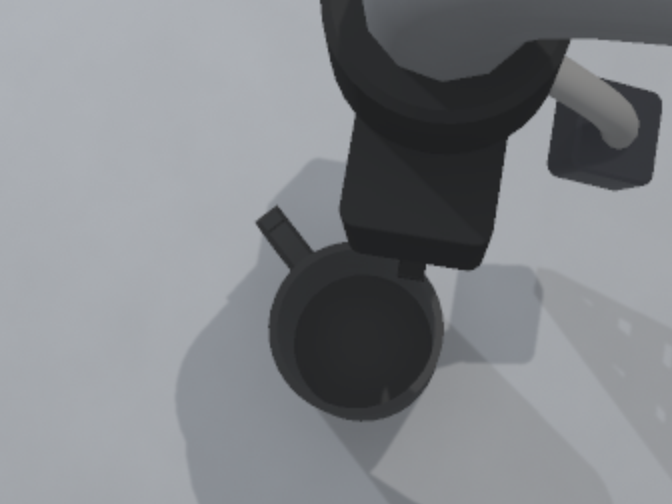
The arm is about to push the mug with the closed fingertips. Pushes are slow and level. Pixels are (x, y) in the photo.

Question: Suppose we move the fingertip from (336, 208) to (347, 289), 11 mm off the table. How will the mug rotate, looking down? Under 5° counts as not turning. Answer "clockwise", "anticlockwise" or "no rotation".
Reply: no rotation
